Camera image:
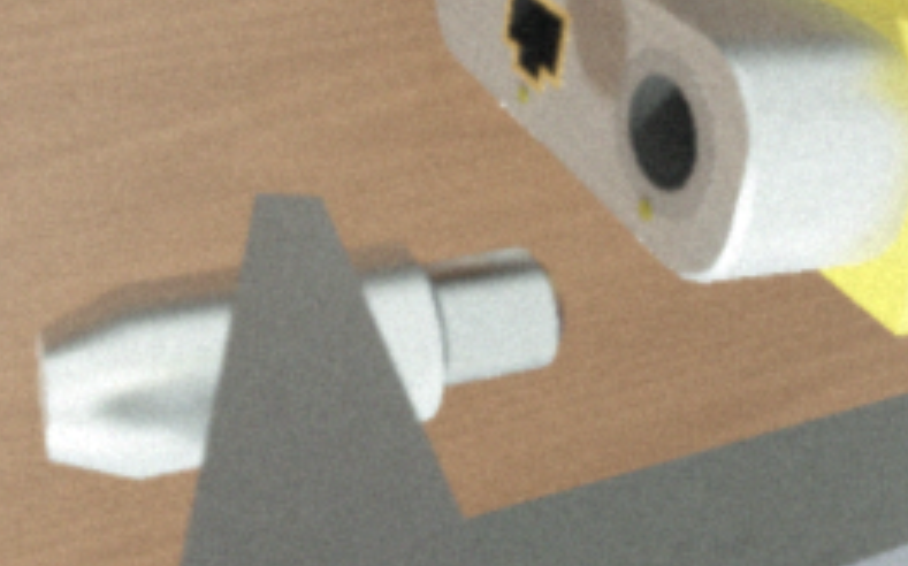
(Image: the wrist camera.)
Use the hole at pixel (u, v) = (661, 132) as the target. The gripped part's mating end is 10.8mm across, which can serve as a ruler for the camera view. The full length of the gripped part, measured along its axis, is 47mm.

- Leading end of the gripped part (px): (544, 303)
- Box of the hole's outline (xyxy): [628, 73, 698, 192]
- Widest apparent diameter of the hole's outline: 119 px
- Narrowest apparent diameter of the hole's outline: 67 px
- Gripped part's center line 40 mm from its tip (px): (126, 378)
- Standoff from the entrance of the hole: 1.20 cm
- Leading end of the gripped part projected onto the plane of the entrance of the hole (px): (652, 290)
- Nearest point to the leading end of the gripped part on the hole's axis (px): (552, 140)

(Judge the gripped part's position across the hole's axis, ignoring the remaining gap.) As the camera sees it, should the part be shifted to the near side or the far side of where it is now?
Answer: the near side

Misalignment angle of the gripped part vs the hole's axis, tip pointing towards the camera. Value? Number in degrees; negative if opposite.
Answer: 2.3

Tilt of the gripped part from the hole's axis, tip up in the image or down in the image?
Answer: Up

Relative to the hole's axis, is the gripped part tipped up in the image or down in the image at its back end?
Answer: Down
